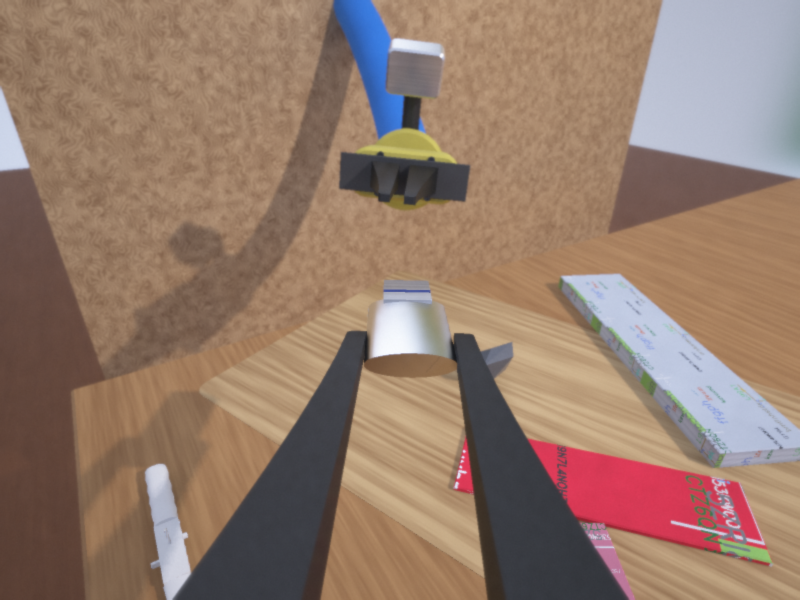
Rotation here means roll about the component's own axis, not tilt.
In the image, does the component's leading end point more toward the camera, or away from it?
Away
